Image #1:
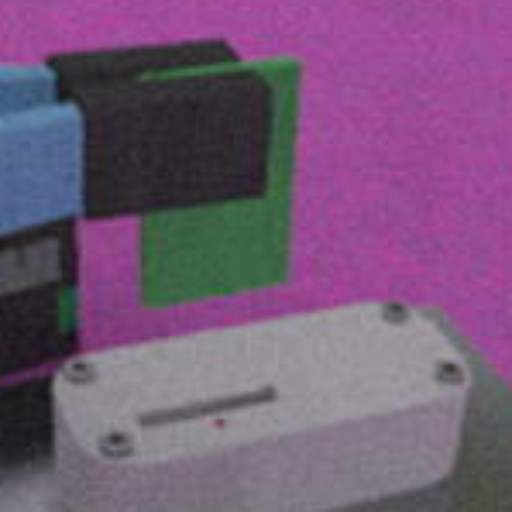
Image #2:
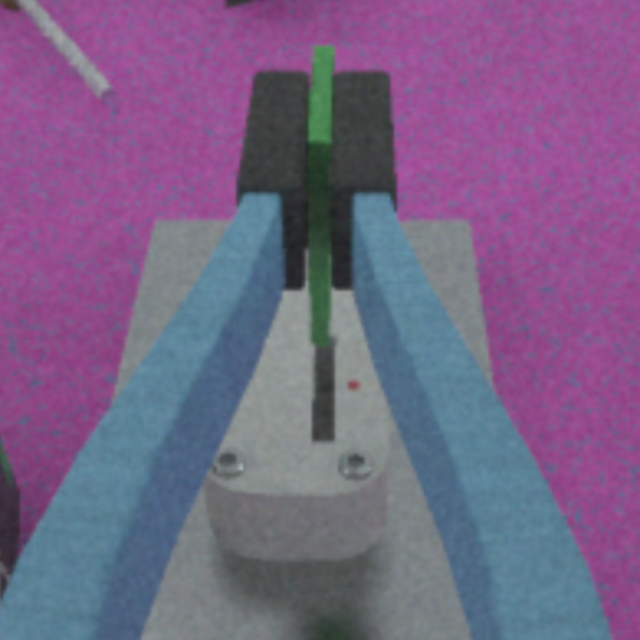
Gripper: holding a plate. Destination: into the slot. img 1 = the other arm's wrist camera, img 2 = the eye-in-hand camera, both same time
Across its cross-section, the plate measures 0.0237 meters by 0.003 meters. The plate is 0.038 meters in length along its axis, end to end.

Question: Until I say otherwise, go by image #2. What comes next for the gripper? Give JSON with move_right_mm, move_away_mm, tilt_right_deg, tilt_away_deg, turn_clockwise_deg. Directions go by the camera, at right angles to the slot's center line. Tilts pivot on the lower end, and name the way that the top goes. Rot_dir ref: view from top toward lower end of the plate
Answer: {"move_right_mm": -0.1, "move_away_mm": 0.1, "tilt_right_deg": -1, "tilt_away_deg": 2, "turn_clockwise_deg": 0}
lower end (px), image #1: (215, 292)
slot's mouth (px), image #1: (209, 405)
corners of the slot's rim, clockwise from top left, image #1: (135, 413), (272, 385), (280, 398), (143, 427)
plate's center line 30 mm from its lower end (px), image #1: (219, 119)
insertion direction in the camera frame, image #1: [-0.09, 0.82, 0.57]
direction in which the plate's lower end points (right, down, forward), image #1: [-0.06, 0.80, 0.59]
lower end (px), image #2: (321, 291)
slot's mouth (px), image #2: (323, 386)
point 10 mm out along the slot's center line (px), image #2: (322, 346)
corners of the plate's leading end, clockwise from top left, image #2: (314, 241), (332, 241), (330, 346), (310, 346)
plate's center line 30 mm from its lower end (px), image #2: (321, 136)
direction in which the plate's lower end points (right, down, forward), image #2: [-0.02, 0.84, 0.53]
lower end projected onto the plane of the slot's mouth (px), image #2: (324, 386)
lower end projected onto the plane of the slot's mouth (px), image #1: (209, 406)
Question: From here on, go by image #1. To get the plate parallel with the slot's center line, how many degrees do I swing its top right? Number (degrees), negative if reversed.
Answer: 1
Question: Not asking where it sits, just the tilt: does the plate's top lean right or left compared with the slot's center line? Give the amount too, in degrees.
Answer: left, 1°
